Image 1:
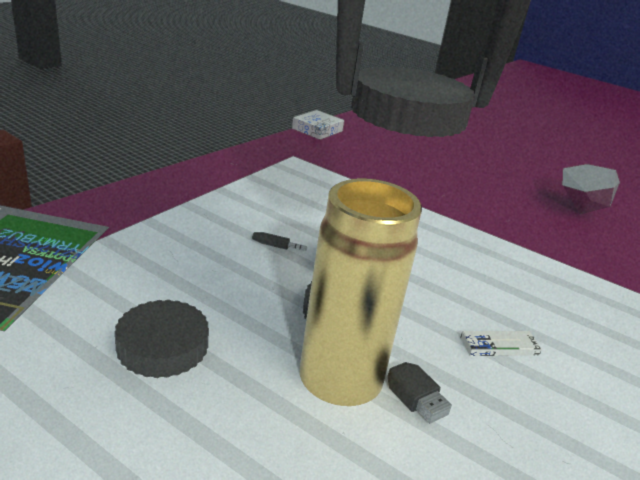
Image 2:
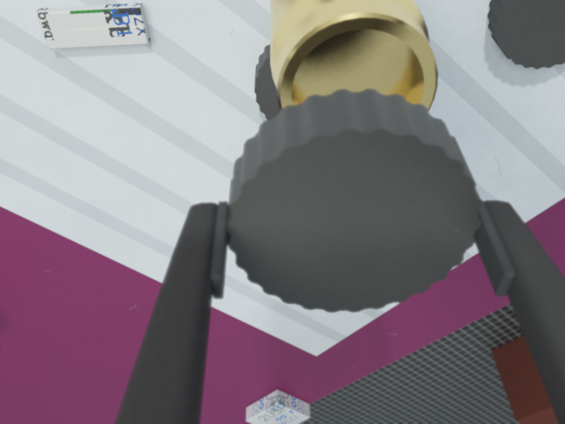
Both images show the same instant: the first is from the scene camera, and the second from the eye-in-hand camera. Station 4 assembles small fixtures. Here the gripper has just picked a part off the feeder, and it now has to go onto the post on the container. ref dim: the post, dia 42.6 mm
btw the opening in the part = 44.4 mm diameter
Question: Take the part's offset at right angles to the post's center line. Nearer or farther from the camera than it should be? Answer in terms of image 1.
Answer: farther

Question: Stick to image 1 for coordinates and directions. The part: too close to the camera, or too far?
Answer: Too far

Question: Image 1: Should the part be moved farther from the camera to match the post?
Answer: No

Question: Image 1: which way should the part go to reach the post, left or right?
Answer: left

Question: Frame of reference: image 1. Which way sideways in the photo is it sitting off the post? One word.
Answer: right

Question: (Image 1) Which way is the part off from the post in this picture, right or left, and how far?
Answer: Right, 6.8 mm
